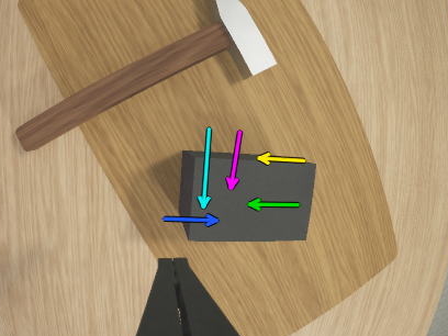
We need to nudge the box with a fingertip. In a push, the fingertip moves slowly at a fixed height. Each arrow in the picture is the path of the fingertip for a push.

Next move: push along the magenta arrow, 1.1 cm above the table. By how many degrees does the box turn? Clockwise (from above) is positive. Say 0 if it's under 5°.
0
